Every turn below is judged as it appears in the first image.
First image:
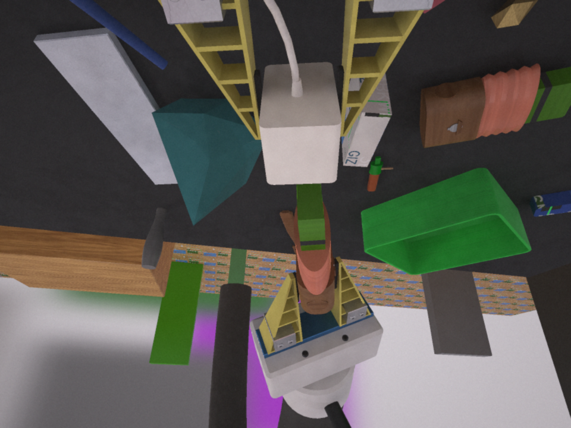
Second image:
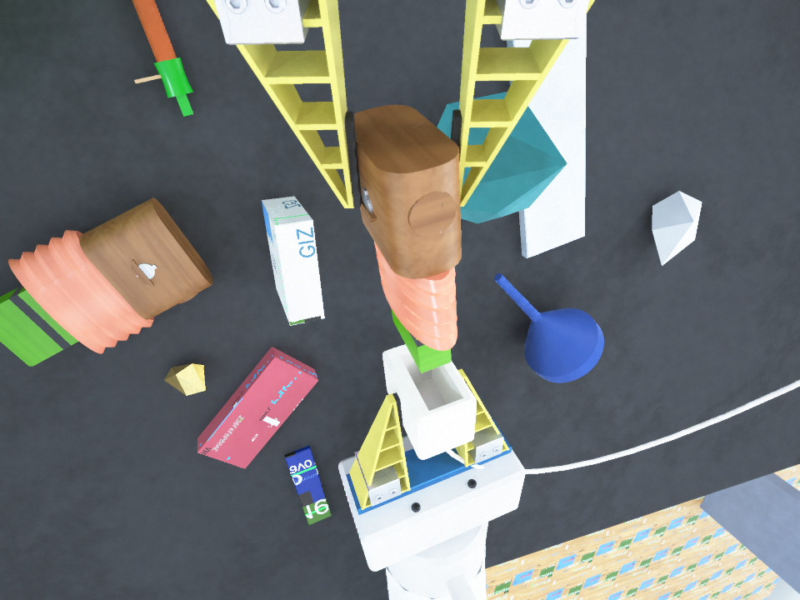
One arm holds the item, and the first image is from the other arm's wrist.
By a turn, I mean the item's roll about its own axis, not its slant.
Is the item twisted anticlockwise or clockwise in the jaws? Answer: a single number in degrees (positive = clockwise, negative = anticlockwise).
21
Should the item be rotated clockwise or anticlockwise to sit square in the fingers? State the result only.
anticlockwise
